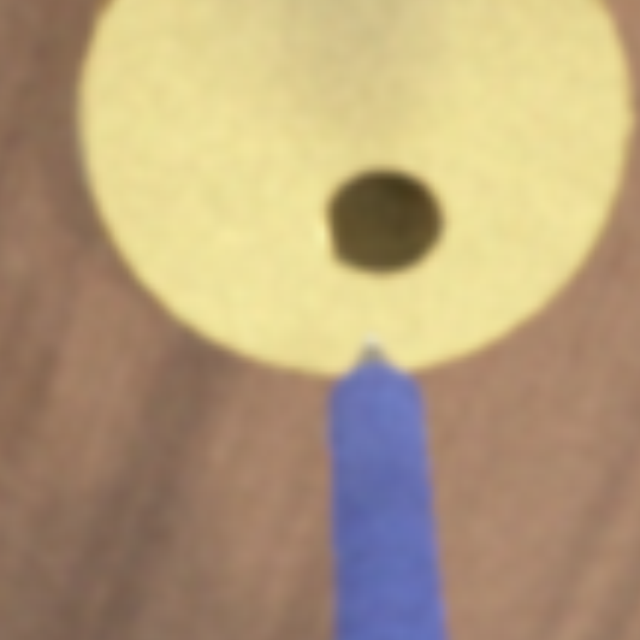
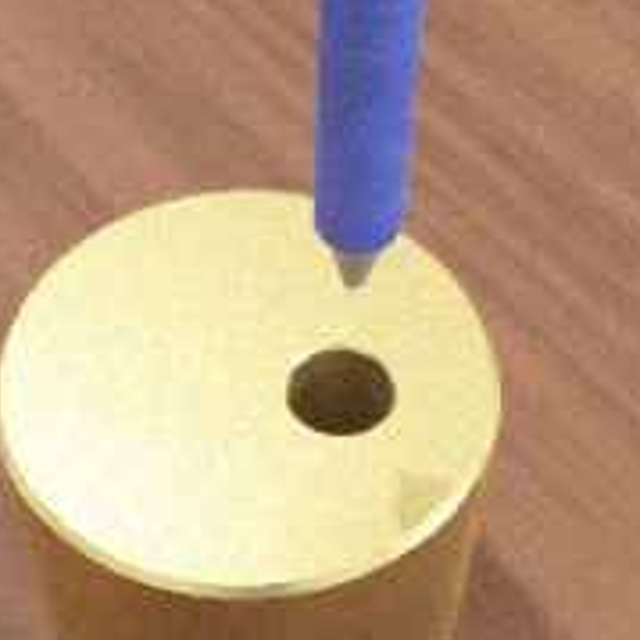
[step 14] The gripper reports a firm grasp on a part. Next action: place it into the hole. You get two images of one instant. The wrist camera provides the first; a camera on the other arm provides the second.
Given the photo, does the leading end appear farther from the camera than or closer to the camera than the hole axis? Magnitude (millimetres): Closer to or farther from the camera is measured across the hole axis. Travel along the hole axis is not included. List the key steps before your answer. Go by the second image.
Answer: The second image: leading end at [352, 295], hole at [340, 389]
The first image: leading end at [371, 339], hole at [383, 224]
Let g be the gap along the axis, d the offset away from the second image's camera, and s the offset to the right in the second image
s ≈ 0.6 mm
In the second image it looks 8.0 mm out along the axis: 0.59 g + 0.81 d = 8.0
In the first image it looks 9.0 mm out along the axis: 0.47 g - 0.35 d + 0.81 s = 9.0
Solving: g = 16.5 mm, d = -2.2 mm
So: 2.2 mm closer
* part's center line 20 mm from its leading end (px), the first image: [380, 483]
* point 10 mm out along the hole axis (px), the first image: [387, 281]
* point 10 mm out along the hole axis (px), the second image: [344, 324]
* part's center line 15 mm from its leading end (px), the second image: [360, 173]
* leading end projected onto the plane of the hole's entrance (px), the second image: [346, 407]
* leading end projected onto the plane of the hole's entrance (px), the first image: [364, 240]
